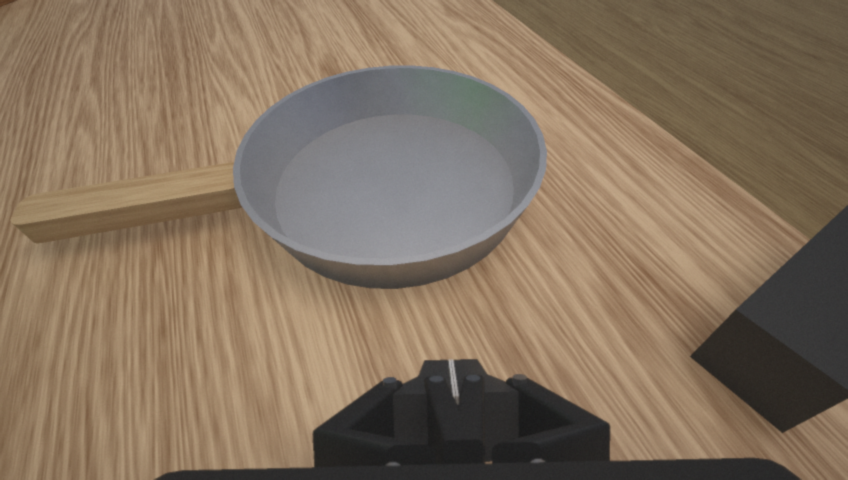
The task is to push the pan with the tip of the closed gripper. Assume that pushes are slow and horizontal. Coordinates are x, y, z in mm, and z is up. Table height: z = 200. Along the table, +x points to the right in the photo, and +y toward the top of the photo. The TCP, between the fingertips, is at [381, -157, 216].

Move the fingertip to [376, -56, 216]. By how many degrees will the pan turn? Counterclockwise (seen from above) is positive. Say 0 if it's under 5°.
11

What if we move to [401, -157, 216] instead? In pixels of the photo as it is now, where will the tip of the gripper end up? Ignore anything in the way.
[505, 388]
